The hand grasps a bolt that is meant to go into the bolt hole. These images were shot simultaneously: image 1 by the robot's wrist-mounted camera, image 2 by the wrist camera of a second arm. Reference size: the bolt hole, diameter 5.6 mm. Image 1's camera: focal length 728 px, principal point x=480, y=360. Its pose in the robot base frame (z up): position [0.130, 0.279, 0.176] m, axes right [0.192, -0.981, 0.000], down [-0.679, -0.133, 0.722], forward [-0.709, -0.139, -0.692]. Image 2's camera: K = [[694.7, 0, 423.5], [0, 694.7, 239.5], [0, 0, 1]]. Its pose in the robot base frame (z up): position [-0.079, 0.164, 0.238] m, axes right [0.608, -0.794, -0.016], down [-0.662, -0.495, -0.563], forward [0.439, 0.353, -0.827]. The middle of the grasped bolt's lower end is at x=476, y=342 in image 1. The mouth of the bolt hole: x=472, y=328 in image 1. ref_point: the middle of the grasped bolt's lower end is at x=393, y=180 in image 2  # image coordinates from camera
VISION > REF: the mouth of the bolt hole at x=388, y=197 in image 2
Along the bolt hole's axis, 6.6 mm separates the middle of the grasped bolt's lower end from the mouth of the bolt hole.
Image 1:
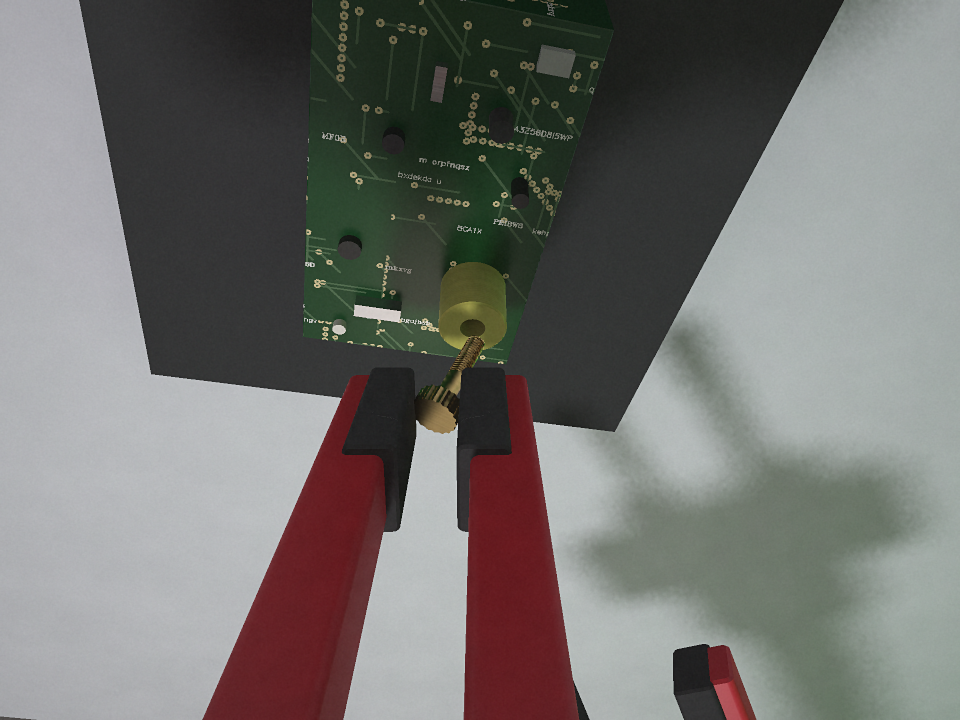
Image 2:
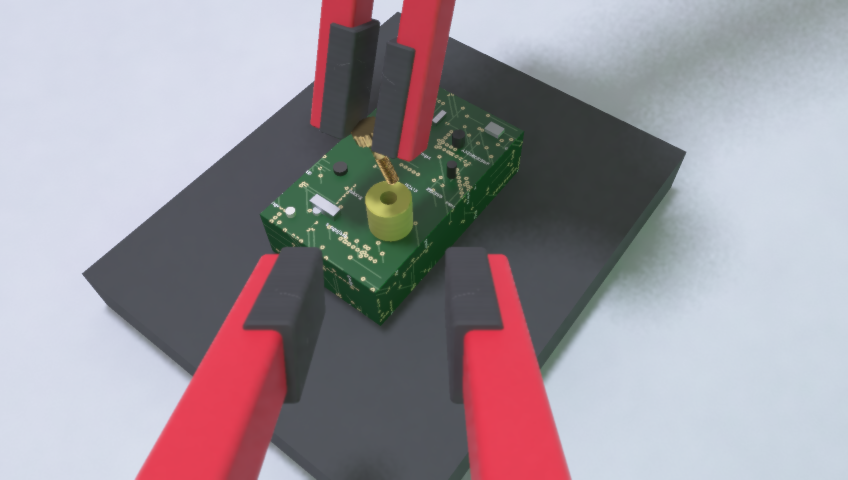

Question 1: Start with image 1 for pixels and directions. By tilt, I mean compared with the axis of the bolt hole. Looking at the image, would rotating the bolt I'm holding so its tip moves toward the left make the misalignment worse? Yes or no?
No
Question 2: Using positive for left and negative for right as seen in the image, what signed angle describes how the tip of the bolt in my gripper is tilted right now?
-22°
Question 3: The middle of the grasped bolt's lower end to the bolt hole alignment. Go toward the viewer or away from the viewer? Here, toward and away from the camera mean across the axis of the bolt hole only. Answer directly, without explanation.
Away
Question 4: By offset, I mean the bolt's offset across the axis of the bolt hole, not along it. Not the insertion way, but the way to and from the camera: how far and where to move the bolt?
2.3 mm farther from the camera
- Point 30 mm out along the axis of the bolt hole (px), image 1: x=471, y=437
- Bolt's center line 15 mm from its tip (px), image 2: x=374, y=144
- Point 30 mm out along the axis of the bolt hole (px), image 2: x=382, y=133
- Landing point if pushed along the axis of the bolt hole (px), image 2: x=394, y=193
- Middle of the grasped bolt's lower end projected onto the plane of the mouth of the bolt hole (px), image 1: x=476, y=320
